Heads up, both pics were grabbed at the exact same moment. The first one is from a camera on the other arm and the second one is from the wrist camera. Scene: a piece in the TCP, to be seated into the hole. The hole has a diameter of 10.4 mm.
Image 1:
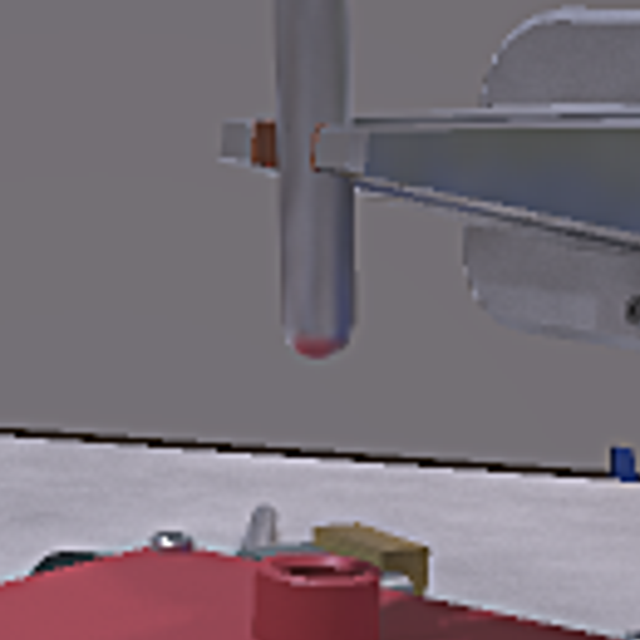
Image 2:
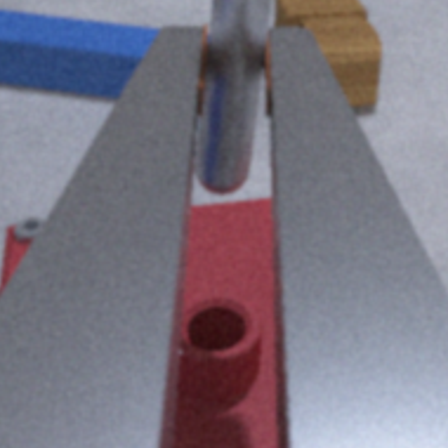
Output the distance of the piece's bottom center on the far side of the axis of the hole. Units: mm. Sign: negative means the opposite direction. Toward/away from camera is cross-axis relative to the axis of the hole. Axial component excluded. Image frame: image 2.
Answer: 2
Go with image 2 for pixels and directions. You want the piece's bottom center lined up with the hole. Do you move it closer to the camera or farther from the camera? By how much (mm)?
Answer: Closer, 2 mm
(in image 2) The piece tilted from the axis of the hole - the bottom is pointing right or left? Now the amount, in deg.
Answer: Left, 5°
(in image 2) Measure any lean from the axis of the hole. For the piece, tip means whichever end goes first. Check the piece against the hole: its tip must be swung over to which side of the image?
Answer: Right
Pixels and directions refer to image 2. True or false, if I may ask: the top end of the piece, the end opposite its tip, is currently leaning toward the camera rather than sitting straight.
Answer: False
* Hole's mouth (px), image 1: (318, 566)
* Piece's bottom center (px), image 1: (319, 358)
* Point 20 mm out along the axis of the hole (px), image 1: (329, 410)
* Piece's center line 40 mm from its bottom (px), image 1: (312, 18)
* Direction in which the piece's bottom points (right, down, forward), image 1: [0.05, 0.97, 0.25]
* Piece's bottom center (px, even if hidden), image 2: (219, 189)
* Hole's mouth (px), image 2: (216, 323)
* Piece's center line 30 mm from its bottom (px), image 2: (239, 26)
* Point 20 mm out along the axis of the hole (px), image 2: (218, 231)
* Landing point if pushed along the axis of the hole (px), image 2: (217, 313)
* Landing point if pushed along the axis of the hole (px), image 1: (306, 569)
